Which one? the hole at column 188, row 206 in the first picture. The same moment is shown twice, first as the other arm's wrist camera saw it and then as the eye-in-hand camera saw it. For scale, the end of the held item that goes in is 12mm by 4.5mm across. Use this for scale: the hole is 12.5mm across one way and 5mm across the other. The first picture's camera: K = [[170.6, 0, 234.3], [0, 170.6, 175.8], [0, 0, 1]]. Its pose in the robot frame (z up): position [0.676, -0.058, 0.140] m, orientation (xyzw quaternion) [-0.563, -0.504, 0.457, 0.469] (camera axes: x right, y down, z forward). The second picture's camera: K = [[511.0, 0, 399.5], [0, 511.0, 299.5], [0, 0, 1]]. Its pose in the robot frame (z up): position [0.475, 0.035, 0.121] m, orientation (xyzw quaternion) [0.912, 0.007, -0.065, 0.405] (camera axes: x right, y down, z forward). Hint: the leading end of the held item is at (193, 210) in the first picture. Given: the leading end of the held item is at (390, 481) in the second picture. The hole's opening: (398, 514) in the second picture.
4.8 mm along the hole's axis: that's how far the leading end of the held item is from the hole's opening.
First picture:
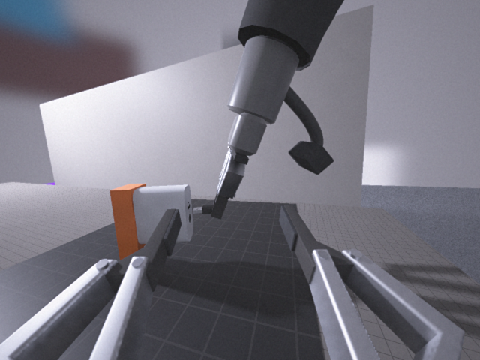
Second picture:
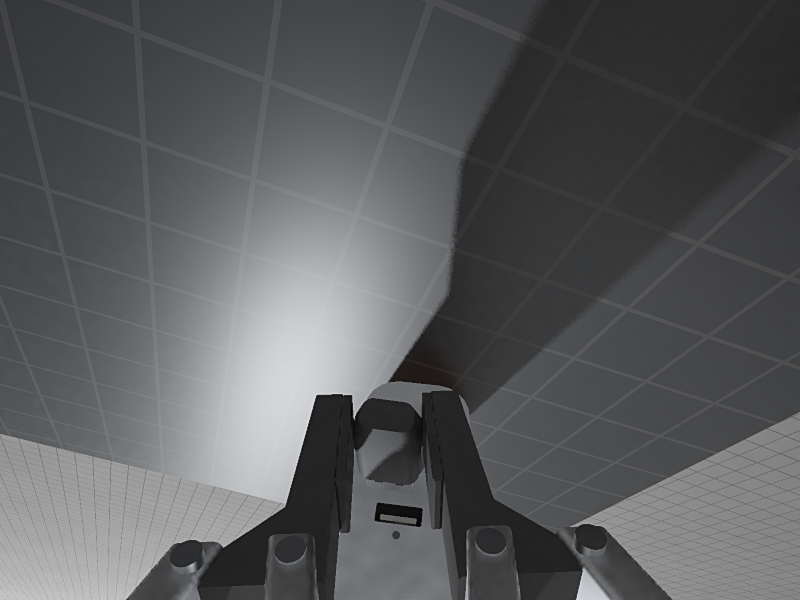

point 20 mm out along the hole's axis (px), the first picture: (204, 206)
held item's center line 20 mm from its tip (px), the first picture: (209, 209)
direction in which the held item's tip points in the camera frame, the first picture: [-1.00, 0.09, -0.02]
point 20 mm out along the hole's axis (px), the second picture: (398, 484)
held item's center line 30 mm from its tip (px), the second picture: (388, 433)
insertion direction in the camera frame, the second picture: [0.00, 0.67, 0.74]
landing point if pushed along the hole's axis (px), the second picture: (390, 489)
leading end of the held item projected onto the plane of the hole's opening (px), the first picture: (189, 210)

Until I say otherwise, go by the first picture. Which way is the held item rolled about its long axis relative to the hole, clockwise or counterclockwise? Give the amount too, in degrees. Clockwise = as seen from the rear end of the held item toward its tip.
clockwise, 1°

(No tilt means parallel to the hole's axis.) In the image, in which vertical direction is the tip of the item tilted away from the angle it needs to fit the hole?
Down

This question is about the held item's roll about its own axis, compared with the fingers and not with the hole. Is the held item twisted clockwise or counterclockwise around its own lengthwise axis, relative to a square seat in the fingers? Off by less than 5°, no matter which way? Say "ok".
clockwise

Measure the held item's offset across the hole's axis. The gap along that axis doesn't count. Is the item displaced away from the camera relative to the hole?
Yes

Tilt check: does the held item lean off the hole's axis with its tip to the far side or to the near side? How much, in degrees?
far side, 1°

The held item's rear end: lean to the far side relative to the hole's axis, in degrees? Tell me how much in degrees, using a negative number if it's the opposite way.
-1
